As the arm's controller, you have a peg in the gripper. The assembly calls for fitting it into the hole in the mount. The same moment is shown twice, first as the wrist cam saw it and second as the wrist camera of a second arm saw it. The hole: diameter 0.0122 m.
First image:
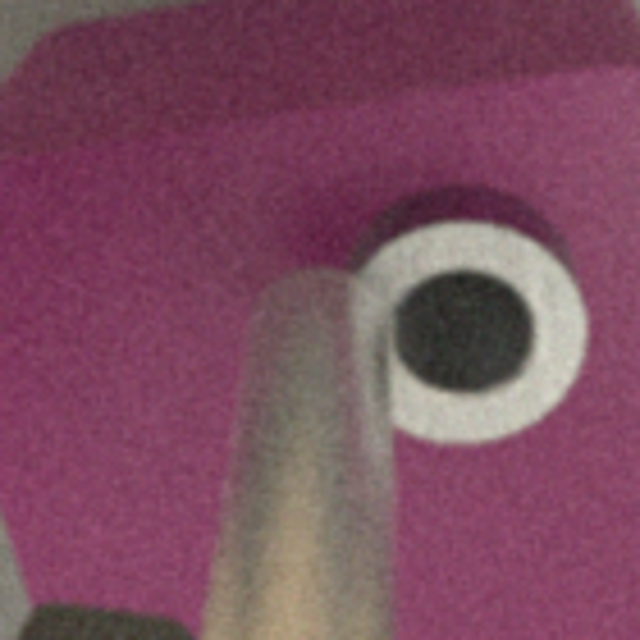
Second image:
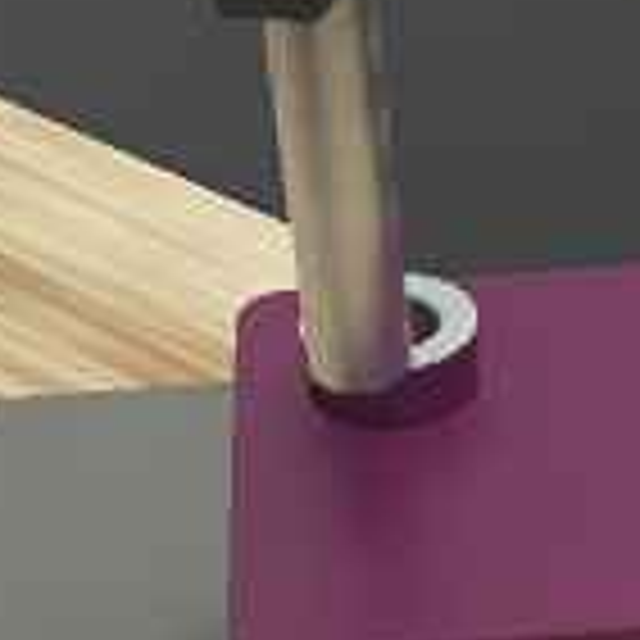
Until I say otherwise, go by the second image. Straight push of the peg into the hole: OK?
Not yet. Tilt the peg's rear end 2° toward the viewer, pivoting on its tip. Shift the peg 3.6 mm to the right and 11.8 mm away from the viewer. Then guide it straight in.
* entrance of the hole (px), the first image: x=462, y=336
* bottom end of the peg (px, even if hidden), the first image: x=320, y=322
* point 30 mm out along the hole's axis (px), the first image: x=468, y=537
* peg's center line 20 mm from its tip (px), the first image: x=313, y=439
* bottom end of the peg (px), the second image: x=363, y=376
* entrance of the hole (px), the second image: x=388, y=320
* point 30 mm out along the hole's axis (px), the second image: x=369, y=97
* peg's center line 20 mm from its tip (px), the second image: x=345, y=224
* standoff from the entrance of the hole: 0.3 mm
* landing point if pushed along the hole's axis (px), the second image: x=363, y=378
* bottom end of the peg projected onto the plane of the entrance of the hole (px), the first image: x=320, y=320
